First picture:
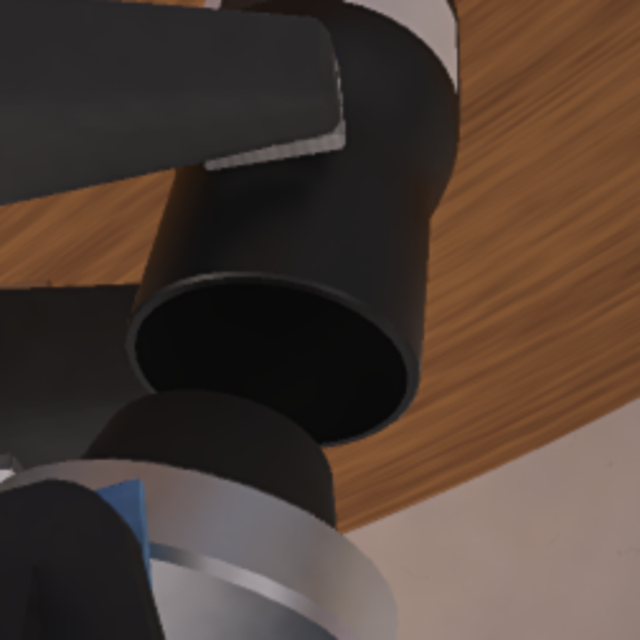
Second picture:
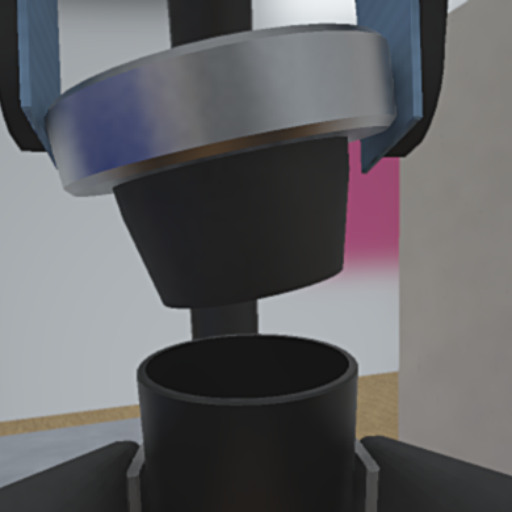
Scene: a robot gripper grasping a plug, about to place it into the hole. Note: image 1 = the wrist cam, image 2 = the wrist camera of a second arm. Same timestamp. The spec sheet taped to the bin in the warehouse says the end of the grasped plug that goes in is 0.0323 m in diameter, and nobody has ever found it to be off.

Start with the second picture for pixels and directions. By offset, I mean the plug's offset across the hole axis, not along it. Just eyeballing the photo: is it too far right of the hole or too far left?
It's too far right.

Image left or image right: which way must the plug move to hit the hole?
Image left

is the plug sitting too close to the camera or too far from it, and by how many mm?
too close to the camera, 4.2 mm

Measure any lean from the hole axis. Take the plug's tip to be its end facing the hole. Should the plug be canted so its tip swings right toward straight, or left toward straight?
Left

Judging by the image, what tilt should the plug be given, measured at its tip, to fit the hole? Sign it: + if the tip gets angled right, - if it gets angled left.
-10°

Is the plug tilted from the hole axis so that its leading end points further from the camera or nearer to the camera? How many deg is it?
1° nearer

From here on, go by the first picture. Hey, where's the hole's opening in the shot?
(269, 372)

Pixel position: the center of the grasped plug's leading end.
(215, 471)

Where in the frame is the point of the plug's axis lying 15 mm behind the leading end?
(183, 578)

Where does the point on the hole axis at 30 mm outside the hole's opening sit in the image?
(219, 601)

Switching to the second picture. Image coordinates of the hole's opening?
(246, 361)

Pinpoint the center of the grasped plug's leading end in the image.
(252, 283)

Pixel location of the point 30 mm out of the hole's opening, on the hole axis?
(240, 165)

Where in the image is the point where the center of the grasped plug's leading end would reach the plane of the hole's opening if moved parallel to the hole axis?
(254, 369)

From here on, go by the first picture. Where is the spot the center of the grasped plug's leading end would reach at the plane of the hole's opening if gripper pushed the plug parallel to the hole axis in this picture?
(237, 377)

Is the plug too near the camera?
No
